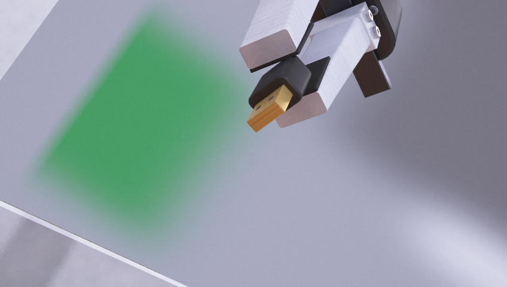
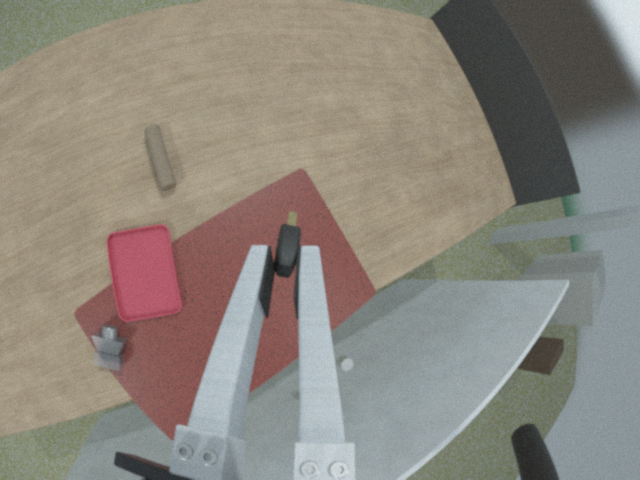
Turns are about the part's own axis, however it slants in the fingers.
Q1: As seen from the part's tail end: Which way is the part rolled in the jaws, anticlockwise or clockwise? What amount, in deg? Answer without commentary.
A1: Clockwise, 15 degrees
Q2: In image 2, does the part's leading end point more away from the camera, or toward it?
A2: Away
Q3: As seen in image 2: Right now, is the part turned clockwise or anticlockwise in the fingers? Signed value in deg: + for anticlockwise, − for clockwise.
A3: -15
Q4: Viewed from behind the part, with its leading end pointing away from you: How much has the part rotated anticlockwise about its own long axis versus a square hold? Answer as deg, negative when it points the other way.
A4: -15
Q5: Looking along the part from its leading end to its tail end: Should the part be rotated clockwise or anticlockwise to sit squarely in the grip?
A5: Clockwise
